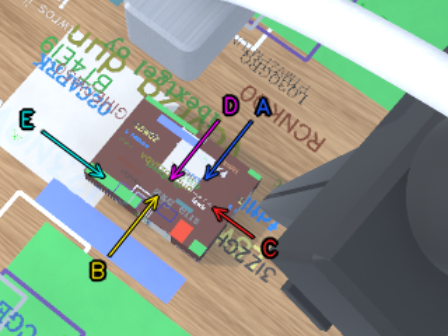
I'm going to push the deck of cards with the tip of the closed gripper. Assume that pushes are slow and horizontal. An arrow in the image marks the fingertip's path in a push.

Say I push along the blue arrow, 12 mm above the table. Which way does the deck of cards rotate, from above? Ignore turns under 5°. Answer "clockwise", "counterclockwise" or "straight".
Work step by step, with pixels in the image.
The push goes from [251, 121] to [206, 178].
In the image, it goes mostly down.
The center of mass is at [172, 177].
The push's line passes right of the center of mass.
Pushing down, right of the center of mass, turns it clockwise.
Answer: clockwise
